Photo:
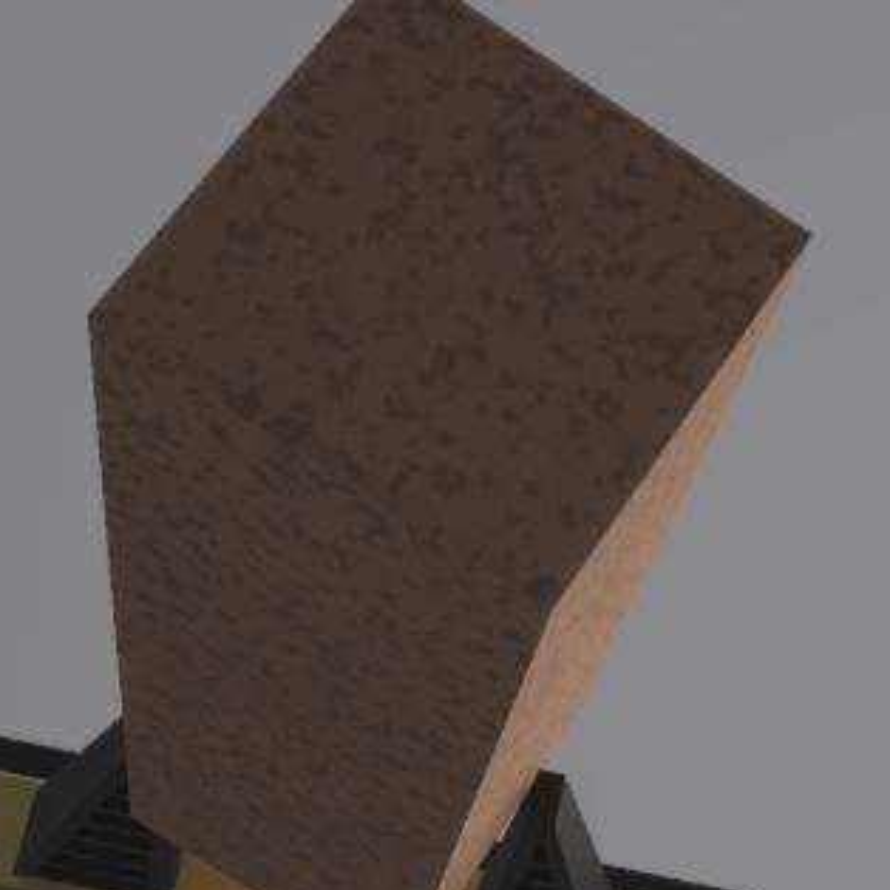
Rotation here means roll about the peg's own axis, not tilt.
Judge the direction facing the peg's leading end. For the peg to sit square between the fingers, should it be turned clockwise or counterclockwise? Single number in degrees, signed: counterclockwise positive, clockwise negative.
21
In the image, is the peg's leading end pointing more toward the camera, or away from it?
toward
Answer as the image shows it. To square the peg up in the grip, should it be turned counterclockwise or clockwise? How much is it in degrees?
21° counterclockwise
